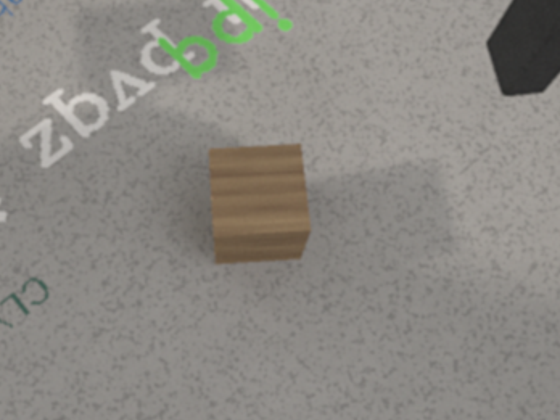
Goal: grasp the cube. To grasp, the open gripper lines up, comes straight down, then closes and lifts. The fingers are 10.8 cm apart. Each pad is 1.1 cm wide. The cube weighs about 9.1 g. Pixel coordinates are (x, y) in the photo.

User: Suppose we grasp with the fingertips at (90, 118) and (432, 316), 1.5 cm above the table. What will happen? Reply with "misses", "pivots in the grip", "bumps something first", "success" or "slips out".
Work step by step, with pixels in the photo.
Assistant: Way in: clear.
The fingers overlap it by 0.9 cm from their tips.
Width at the pads: 3.4 cm
Once gripped, the pads press on it about 10° from head-on.
Weight: about 9.1 g
Center of mass: (256, 206), 0.3 cm horizontally from the middle of where it's gripped
The pads can hold that.
Answer: success
